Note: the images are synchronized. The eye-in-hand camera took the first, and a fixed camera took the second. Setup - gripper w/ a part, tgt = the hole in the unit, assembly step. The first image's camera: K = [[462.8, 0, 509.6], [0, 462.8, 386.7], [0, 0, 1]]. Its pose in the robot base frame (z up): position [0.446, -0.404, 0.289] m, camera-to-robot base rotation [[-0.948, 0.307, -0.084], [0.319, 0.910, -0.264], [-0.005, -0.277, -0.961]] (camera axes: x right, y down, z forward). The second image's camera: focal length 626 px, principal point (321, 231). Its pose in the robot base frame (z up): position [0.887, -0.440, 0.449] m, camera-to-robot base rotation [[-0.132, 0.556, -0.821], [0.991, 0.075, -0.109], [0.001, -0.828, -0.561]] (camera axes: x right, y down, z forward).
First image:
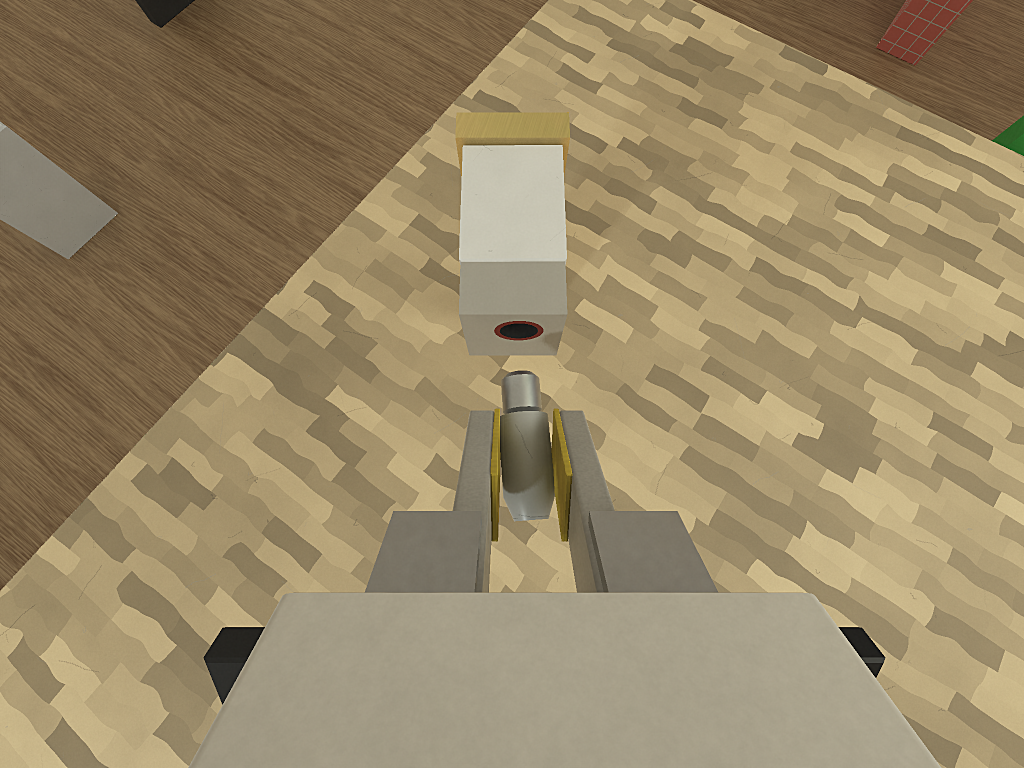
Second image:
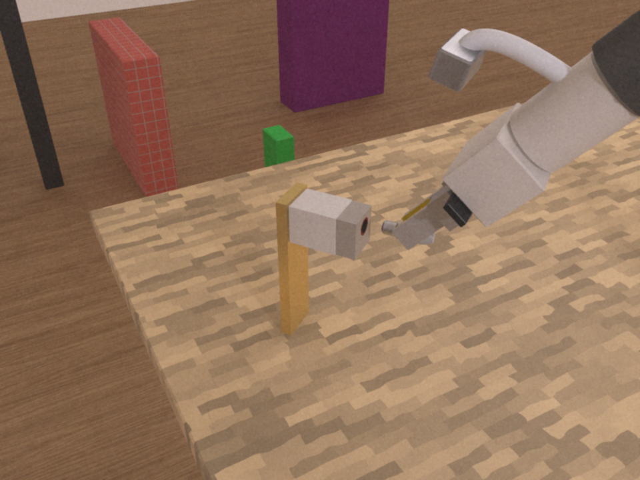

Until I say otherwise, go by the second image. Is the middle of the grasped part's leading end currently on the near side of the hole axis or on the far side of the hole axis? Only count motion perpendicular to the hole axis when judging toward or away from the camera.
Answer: Near side

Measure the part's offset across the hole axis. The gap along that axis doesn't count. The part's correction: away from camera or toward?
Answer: Away from the camera.

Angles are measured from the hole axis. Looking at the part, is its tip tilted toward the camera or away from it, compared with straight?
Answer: toward

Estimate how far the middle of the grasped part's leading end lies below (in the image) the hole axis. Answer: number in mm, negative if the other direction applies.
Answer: -3.9

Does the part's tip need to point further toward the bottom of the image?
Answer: No

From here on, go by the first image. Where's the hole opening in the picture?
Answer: (518, 331)

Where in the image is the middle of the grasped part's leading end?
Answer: (519, 374)

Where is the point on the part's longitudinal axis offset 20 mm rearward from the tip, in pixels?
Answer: (524, 435)

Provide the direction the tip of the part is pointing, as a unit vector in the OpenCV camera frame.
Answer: [-0.07, -0.96, 0.28]

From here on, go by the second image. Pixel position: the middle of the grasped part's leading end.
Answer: (382, 226)

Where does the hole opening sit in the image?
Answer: (364, 226)

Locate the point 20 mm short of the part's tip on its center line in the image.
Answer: (405, 231)

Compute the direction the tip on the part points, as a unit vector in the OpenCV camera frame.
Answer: [-0.93, -0.21, 0.31]

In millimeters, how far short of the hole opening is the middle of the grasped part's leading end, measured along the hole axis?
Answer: 17.3 mm

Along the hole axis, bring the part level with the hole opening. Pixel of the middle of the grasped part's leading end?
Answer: (364, 221)

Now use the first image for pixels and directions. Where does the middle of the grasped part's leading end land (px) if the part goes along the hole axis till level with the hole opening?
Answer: (519, 325)
